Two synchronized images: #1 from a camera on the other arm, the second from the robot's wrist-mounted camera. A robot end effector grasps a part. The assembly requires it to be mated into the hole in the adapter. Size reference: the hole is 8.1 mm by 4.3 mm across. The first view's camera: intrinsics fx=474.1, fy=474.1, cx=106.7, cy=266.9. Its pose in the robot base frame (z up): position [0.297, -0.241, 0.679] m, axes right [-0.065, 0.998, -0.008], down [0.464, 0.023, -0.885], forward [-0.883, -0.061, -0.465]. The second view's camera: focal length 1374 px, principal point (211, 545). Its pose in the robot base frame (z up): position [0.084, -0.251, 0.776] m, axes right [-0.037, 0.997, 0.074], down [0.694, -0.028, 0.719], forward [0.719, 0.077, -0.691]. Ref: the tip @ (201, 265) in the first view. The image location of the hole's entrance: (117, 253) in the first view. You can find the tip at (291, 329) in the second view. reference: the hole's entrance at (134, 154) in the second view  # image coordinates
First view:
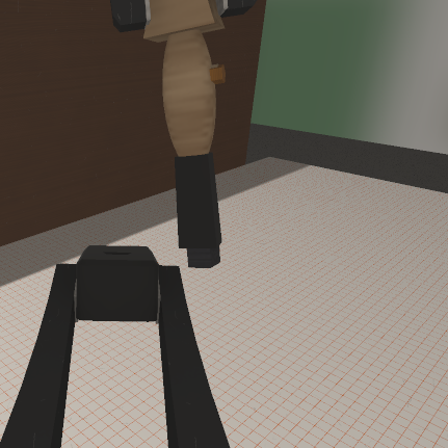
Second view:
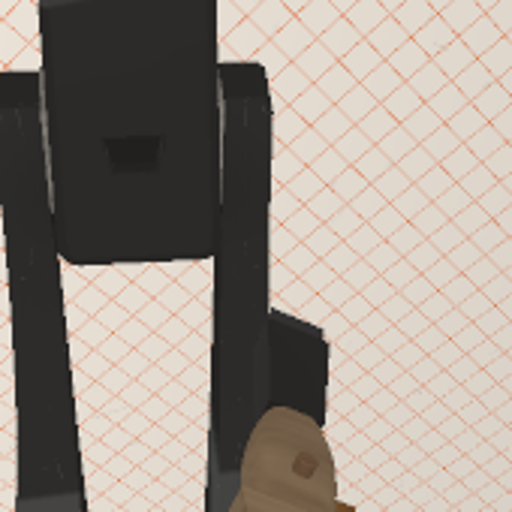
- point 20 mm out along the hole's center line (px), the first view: (118, 182)
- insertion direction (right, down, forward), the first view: [-0.01, 0.99, 0.16]
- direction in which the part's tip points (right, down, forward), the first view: [0.13, 0.95, 0.29]
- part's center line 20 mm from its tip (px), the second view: (290, 402)
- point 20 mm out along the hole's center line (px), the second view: (140, 191)
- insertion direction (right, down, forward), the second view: [-0.08, -0.46, 0.88]
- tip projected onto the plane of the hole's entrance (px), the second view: (290, 328)
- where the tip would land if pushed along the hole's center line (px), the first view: (201, 268)
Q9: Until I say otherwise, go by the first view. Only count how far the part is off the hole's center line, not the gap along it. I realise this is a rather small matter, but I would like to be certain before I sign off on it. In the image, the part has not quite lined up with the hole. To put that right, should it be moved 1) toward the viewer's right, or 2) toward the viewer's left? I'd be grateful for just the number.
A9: 2
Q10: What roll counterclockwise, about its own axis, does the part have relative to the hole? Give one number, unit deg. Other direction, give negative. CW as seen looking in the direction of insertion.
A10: -25
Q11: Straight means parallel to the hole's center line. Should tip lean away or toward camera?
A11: toward
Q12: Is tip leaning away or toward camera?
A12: away
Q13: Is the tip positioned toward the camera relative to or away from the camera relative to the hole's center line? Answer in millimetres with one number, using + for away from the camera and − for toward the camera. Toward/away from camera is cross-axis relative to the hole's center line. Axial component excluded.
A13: -22.3
